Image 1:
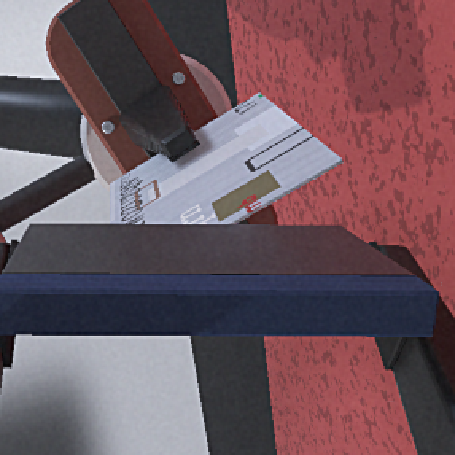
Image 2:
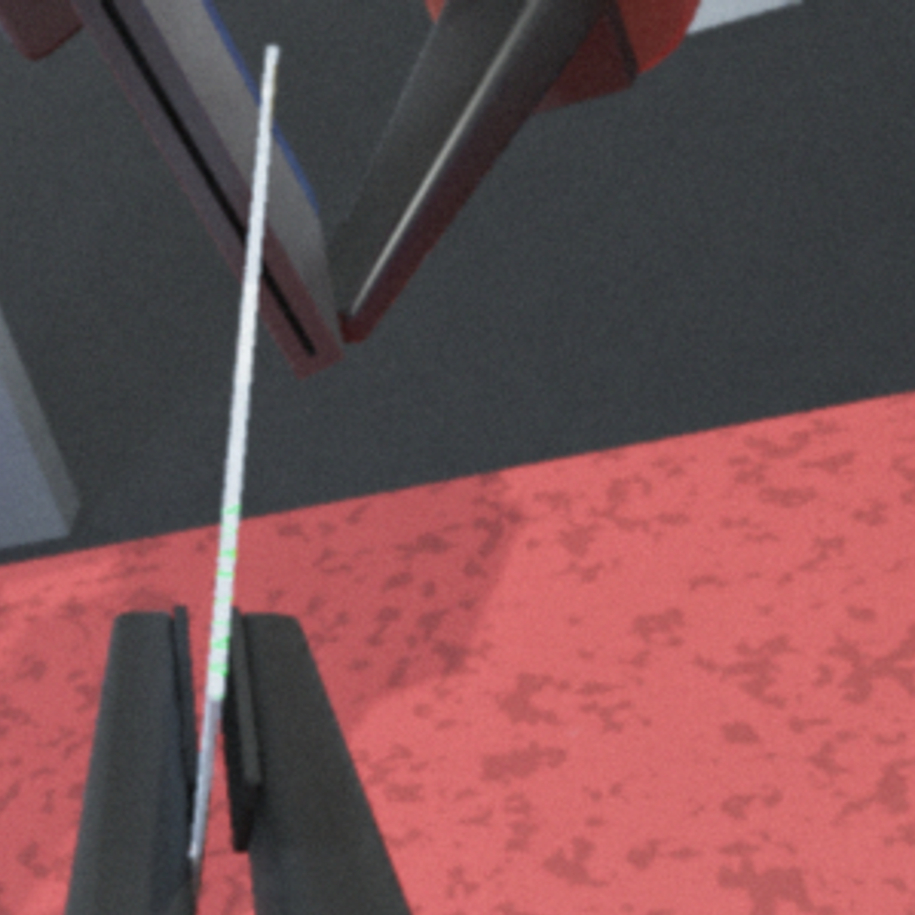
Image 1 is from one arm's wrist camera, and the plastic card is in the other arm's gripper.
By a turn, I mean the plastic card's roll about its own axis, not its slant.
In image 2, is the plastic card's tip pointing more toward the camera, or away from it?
Away
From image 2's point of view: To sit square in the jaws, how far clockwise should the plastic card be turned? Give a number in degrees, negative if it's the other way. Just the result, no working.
2
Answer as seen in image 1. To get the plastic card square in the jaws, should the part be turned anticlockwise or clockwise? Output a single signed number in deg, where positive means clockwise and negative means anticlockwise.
-2
